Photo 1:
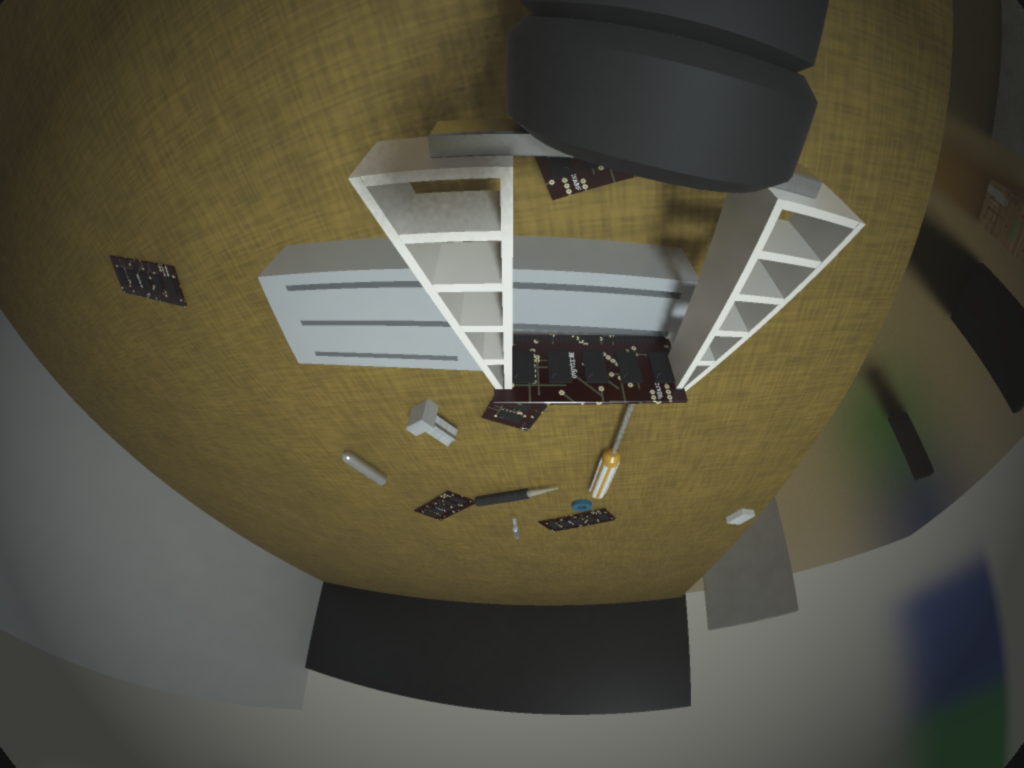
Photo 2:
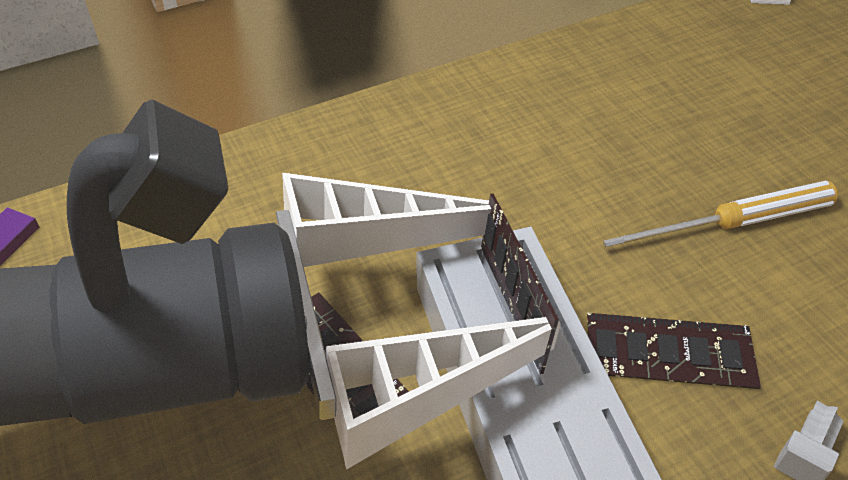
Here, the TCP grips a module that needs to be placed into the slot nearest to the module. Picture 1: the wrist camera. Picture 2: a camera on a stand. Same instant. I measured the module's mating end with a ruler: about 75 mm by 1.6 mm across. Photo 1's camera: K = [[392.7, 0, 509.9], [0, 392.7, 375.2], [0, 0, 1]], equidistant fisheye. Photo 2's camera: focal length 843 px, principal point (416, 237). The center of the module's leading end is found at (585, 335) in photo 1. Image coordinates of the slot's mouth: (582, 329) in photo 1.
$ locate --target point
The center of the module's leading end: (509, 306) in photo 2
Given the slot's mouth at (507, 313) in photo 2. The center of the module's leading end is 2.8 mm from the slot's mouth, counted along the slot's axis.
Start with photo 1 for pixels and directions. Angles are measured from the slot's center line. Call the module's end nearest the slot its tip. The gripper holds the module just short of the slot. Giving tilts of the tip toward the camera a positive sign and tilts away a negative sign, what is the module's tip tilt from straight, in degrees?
+6°
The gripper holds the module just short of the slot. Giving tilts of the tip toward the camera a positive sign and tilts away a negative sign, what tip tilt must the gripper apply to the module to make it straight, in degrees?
-6°
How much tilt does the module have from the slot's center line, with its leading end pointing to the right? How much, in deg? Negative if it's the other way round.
-3
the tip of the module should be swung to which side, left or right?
right
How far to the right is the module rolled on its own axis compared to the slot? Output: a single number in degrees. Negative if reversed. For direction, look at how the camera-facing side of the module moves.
+1
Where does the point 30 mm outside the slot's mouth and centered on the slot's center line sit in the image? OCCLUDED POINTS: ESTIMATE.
(587, 382)
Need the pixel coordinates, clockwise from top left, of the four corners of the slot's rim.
(492, 322), (668, 331), (666, 337), (493, 328)
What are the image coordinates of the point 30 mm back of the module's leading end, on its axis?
(594, 395)
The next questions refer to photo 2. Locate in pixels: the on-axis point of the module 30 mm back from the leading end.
(520, 257)
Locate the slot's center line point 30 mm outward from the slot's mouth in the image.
(513, 269)
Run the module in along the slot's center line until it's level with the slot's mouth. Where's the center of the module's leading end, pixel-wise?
(509, 310)
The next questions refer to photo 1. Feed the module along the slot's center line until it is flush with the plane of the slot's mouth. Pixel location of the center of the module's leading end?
(584, 331)
